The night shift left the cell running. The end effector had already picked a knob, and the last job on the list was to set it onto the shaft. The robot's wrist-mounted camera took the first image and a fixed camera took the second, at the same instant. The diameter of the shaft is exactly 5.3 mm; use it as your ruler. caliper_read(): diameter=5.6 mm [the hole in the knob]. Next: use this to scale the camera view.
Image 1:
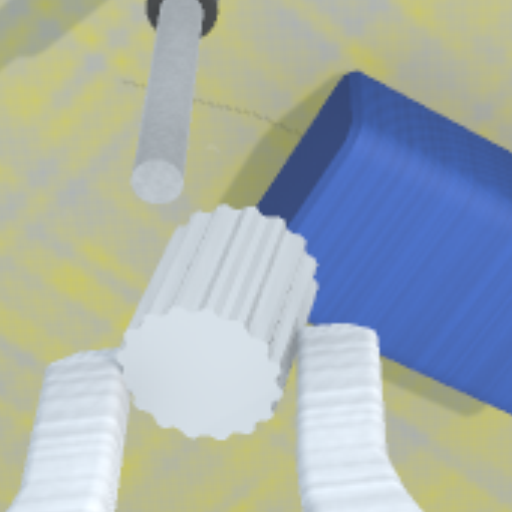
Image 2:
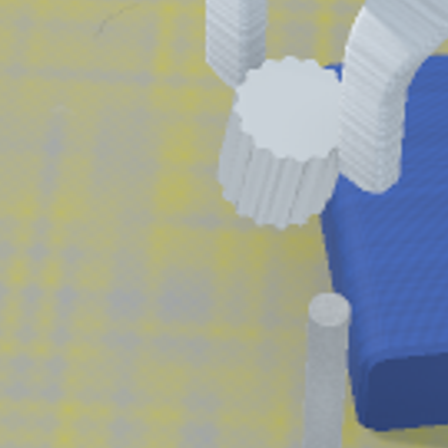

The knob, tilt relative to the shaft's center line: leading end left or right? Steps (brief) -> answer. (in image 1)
Leading end at [242, 269]
10 mm back along its center line: [217, 331]
If it were straight, that would be at [239, 331]
The difference has a component of 22.0 px left
At about 11.4 px/mm, that's 22.0 / 11.4 = 1.9 mm
Its rear end leans asin(1.9 / 10) = 11° that way, so its leading end points right
Answer: Right

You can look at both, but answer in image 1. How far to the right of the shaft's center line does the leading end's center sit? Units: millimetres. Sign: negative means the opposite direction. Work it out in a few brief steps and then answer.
Leading end at [242, 269], shaft at [157, 182]
Gap along the axis ≈ 19.2 mm
Pushed straight on, it lands at [247, 167]
Its miss has a component of 88.6 px right
Scale that way ≈ 9.78 px/mm
Offset = 88.6 / 9.78 = 9.1 mm
Answer: 9.1

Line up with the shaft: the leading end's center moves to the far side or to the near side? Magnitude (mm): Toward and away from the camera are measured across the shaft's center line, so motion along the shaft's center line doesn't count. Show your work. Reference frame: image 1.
Image 1: leading end at [242, 269], shaft at [157, 182]
Image 2: leading end at [275, 177], shaft at [329, 309]
Let g be the gap along the axis, d the offset away from image 1's camera, and s the offset to the right in image 1
s ≈ 9.1 mm
In image 1 it looks 7.0 mm out along the axis: 0.51 g + 0.86 d - 0.05 s = 7.0
In image 2 it looks -7.5 mm across the axis (right is positive): 0.83 d - 0.56 s = -7.5
Solving: g = 19.5 mm, d = -2.9 mm
Answer: Far side, 2.9 mm
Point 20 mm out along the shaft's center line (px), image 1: [141, 290]
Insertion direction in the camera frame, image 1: [-0.10, -0.57, 0.82]
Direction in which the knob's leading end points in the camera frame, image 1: [0.10, -0.57, 0.82]
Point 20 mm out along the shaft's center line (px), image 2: [334, 214]
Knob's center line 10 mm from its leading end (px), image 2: [287, 135]
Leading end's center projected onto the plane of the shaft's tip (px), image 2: [273, 269]
